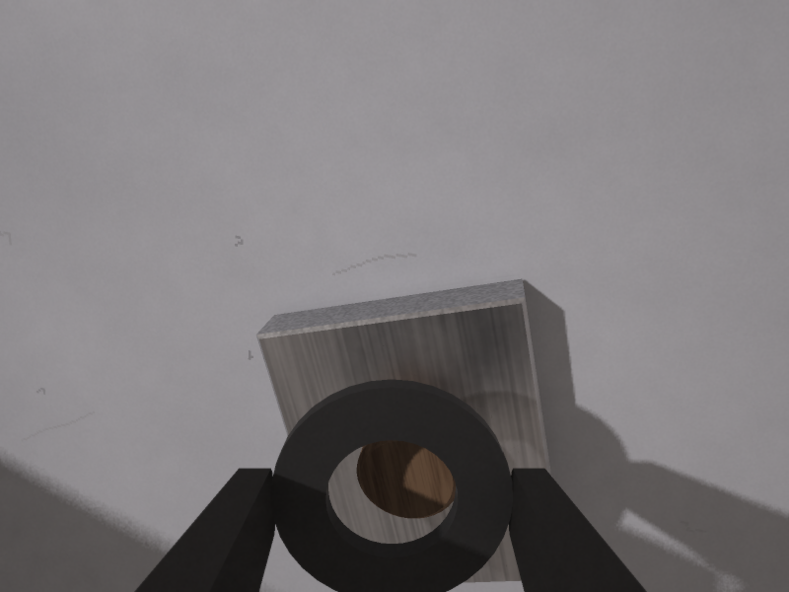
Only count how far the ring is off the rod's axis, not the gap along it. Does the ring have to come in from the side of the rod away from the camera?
No

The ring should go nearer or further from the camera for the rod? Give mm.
Further, 6 mm.

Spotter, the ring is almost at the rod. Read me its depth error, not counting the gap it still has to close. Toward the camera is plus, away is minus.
+6 mm

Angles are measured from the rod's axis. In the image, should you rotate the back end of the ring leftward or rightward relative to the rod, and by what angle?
Leftward, 7.6°

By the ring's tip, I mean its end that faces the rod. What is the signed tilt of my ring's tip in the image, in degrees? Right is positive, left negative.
-7.6°

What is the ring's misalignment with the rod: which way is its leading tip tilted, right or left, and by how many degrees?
Left, 7.6 degrees

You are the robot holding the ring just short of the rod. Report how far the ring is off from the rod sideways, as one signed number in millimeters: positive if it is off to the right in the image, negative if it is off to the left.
-3 mm

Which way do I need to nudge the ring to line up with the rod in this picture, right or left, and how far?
Right, 3 mm

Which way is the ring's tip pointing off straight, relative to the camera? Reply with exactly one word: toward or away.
away
